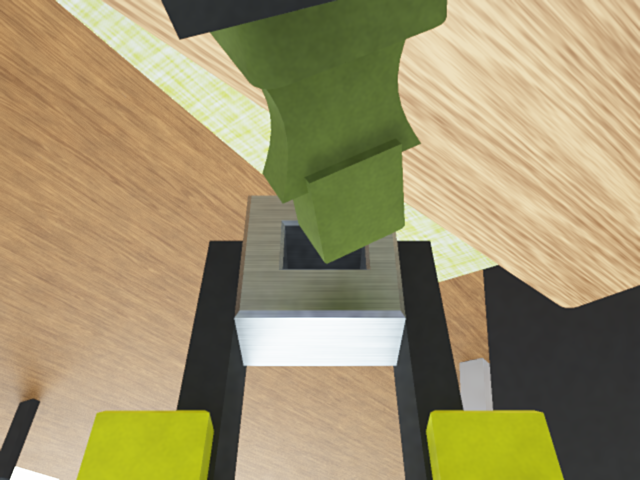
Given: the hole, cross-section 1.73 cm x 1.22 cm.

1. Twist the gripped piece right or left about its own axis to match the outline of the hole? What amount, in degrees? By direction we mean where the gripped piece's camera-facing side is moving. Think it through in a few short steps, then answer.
Across its tip, its midline runs from (313, 244) to (387, 211)
Matched to the hole, that would run from (309, 231) to (393, 223)
So it's rolled about 26° right
Answer: Left, 26 degrees

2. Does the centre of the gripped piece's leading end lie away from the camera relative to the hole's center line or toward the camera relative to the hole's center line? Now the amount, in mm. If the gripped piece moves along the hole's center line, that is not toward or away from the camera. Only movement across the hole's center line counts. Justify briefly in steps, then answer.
Tip at (351, 227), hole at (324, 244)
Gap along the axis ≈ 12.9 mm
Pushed straight in, it lands at (348, 269)
Its miss has a component of 24.6 px toward the camera
Scale that way ≈ 3.74 px/mm
Offset = 24.6 / 3.74 = 6.6 mm
Answer: Toward, 6.6 mm

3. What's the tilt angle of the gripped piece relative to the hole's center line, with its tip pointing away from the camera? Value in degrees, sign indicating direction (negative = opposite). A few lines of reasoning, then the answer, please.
If it were straight, the gripped piece would be seen about 42° from end-on
It's seen about 44° from end-on
Its back end leans 44 - 42 = 2° away from the camera, so its tip points toward the camera
Answer: -2

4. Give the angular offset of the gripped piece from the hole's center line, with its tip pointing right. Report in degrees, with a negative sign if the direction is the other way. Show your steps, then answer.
Tip at (351, 227)
30 mm back along its center line: (332, 91)
If it were straight, that would be at (359, 93)
The difference has a component of 26.7 px left
At about 6.67 px/mm, that's 26.7 / 6.67 = 4.0 mm
Its back end leans asin(4.0 / 30) = 8° that way, so its tip points right
Answer: +8

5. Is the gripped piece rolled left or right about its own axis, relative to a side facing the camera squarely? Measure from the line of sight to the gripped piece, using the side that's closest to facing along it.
Right

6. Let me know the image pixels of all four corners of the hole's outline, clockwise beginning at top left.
(284, 223), (363, 223), (366, 266), (282, 266)

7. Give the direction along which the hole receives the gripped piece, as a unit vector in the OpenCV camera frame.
[0.00, 0.65, 0.76]

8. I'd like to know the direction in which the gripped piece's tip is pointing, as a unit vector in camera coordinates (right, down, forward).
[0.13, 0.67, 0.73]

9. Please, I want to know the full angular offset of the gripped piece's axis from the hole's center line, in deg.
8 degrees
